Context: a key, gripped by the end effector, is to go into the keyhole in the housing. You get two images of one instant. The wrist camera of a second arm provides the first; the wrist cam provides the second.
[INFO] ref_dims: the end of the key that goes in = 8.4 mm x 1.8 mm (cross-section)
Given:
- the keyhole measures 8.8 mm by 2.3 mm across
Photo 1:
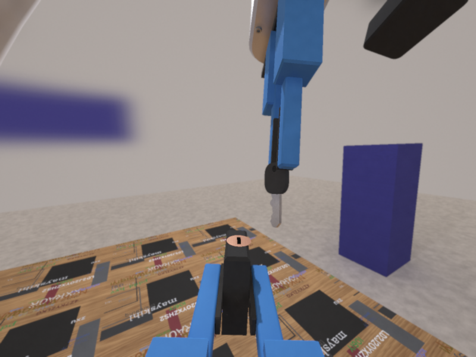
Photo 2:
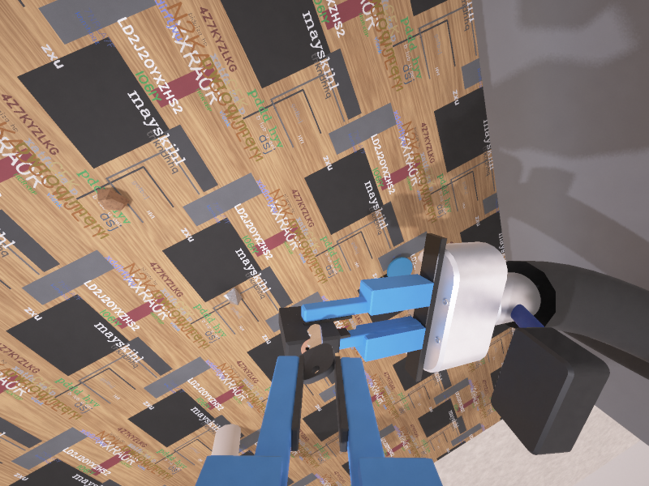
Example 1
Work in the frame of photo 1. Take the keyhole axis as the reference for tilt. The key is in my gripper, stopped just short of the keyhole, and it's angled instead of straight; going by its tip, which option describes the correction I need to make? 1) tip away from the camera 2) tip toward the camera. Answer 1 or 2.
1
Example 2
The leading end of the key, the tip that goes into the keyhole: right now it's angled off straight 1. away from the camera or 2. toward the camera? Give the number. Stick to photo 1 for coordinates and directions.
2
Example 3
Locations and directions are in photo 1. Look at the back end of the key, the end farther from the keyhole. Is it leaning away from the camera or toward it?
Away
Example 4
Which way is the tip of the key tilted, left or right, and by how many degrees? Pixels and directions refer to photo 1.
Right, 2 degrees
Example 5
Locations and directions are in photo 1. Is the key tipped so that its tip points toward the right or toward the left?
Its tip points toward the right.
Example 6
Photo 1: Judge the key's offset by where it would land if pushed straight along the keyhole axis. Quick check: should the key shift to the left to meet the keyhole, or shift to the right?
It should shift to the left.
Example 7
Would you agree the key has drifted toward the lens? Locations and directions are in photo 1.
No
